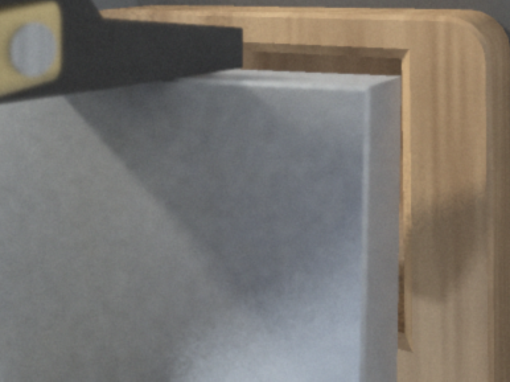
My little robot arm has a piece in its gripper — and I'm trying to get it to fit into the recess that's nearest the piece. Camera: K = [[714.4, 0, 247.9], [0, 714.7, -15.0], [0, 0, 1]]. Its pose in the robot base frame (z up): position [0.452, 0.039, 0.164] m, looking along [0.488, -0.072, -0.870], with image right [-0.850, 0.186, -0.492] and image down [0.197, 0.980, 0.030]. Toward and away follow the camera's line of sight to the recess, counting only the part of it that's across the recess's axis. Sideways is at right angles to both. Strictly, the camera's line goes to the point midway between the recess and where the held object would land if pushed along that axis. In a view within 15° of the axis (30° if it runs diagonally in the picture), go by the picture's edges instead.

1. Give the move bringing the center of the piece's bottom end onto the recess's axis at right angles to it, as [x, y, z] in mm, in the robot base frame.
[5.3, -1.1, 0.0]

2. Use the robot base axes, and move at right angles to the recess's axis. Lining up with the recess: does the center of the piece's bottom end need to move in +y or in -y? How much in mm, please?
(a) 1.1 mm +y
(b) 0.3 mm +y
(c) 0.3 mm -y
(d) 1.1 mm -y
d

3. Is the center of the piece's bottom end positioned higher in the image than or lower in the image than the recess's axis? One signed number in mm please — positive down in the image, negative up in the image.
3.1

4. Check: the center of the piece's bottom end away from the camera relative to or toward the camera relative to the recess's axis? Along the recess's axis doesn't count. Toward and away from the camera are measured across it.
toward

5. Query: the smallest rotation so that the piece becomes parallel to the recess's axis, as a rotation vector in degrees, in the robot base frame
[-5, 14, 0]

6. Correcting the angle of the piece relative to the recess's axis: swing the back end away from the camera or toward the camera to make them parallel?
away

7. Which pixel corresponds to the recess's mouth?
[275, 181]

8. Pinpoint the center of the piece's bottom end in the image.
[250, 217]

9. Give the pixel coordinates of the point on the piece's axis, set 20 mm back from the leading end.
[209, 248]

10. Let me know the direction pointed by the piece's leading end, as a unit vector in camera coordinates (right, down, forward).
[0.28, 0.10, 0.95]

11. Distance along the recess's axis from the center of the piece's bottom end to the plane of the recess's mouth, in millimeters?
19.5 mm

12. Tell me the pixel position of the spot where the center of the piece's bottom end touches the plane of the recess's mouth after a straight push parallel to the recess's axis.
[300, 185]

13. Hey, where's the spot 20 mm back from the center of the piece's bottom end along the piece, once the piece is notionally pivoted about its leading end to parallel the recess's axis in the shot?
[180, 261]
